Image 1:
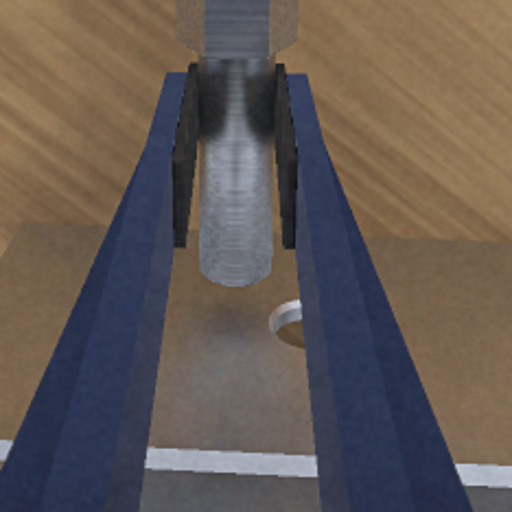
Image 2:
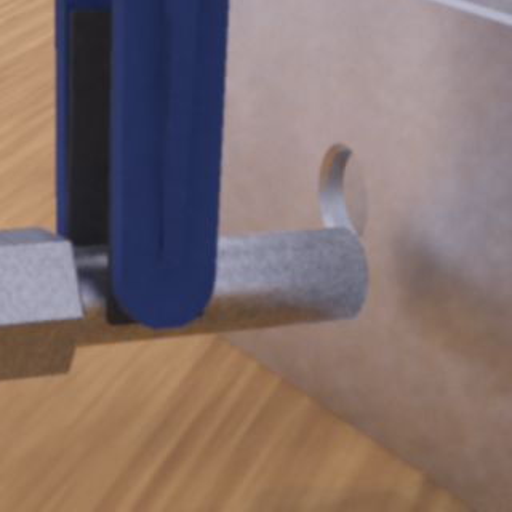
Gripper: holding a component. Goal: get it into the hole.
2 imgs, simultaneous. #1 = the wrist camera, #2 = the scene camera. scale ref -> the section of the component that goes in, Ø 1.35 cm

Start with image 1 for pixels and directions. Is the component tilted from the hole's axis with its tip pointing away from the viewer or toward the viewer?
away

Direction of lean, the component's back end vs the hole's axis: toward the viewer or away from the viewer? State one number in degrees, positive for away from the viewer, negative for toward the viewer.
-2

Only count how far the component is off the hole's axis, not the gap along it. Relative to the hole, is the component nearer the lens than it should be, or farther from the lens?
Farther

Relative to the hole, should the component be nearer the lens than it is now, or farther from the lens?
Nearer

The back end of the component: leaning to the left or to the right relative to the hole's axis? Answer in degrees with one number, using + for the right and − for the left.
0

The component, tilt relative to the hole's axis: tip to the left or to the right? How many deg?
0 degrees

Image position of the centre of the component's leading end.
x=235, y=269

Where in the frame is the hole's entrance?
x=312, y=323

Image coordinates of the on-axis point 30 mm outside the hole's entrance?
x=320, y=171

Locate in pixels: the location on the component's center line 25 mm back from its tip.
x=236, y=146

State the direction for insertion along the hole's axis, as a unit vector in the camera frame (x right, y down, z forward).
[-0.02, 0.96, 0.29]

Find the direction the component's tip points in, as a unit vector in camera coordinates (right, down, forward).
[-0.01, 0.95, 0.32]

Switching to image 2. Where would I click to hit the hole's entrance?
x=342, y=196

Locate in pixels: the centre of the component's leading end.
x=348, y=272

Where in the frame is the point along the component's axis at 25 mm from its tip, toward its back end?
x=189, y=287

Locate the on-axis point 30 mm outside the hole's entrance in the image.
x=157, y=215

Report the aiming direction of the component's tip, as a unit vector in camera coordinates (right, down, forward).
[0.88, -0.03, 0.48]

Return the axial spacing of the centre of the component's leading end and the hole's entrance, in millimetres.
6.3

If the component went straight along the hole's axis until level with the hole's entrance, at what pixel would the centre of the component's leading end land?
x=387, y=267

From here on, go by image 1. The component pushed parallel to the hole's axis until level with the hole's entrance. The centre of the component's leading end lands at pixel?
x=235, y=298
